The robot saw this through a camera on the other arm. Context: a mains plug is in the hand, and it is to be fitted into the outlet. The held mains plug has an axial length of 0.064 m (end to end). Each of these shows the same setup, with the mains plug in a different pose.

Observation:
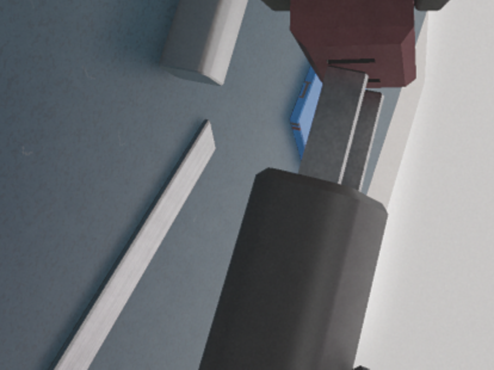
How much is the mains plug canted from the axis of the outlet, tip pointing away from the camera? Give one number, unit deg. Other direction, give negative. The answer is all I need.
-2
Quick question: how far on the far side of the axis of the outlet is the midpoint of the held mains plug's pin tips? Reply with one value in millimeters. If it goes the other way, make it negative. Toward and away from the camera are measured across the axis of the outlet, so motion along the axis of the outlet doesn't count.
+0.2
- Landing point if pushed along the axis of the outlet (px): (357, 72)

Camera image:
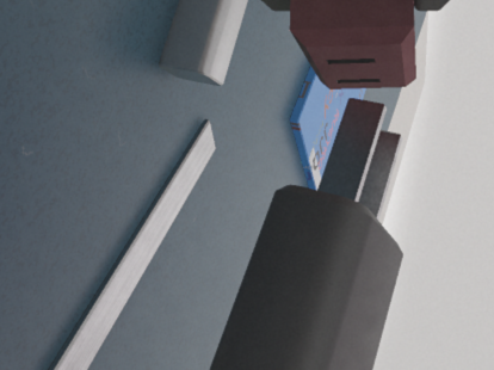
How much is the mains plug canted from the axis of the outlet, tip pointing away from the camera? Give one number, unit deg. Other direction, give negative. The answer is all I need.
+9
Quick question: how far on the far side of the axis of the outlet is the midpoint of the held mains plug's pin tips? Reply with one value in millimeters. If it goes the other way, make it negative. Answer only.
+7.3
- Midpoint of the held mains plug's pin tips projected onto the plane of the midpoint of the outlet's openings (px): (376, 82)

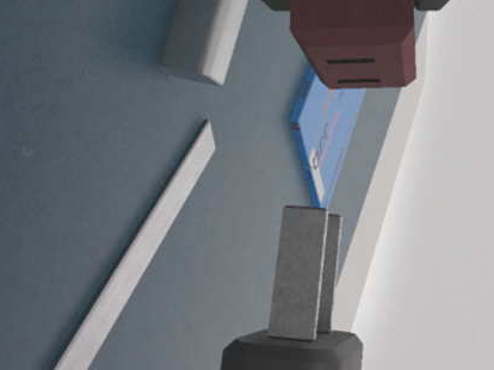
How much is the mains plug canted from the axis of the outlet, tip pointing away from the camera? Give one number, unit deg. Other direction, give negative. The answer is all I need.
0
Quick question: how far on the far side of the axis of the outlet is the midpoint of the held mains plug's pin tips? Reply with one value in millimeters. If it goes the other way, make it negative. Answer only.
+0.4
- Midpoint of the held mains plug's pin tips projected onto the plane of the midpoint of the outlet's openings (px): (316, 72)

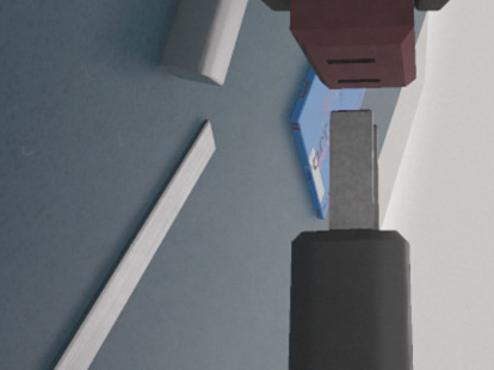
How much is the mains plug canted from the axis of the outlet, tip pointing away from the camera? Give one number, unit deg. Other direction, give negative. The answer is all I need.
0
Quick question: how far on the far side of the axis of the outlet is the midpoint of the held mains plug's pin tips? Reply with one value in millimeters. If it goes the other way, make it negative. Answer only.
0.0
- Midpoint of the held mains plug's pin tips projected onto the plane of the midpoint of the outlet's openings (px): (355, 71)

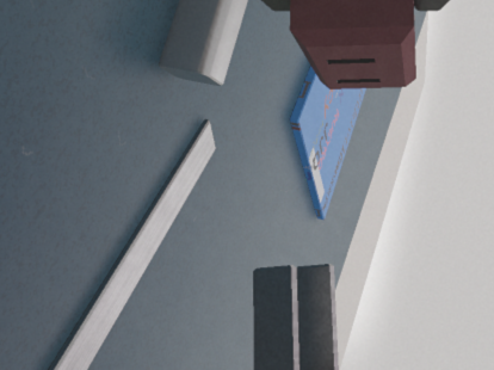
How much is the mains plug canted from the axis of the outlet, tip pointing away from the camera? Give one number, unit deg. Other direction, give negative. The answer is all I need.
+2
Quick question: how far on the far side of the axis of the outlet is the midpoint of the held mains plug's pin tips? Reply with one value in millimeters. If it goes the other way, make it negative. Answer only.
+4.7
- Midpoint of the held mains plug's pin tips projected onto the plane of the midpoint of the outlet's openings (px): (299, 78)
